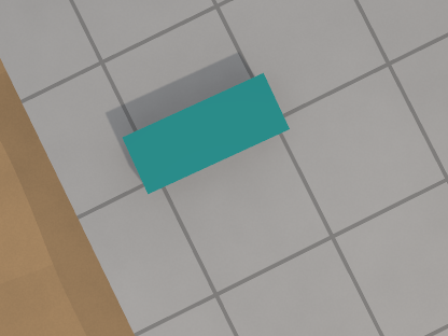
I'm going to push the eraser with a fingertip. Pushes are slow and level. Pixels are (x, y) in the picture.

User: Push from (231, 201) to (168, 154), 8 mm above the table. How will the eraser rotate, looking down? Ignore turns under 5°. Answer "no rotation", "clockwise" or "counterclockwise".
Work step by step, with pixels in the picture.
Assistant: In the picture, it goes mostly left.
The center of mass is at (204, 134).
The push's line passes below the center of mass.
Pushing left, below the center of mass, turns it clockwise.
Answer: clockwise
